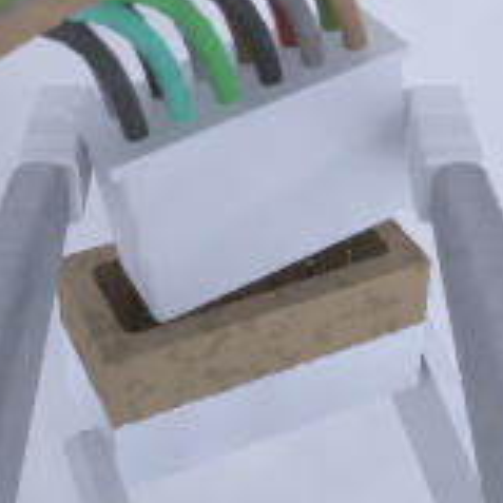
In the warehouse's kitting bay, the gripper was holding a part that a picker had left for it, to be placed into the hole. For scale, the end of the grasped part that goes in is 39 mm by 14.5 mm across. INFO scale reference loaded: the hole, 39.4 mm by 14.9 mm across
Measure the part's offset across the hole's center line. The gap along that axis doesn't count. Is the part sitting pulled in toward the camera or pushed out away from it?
Pushed out away from the camera, 1 mm.
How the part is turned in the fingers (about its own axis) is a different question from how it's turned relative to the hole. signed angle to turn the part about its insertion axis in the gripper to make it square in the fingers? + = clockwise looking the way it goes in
+26°
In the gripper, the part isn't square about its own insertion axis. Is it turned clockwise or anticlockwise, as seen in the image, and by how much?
anticlockwise, 26°
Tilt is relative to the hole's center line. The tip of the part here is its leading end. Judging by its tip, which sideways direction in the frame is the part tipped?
Right
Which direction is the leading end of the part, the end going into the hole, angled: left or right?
right
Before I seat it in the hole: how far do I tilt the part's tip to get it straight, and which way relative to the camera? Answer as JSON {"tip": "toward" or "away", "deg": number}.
{"tip": "toward", "deg": 3}
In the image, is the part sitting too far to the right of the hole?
Yes
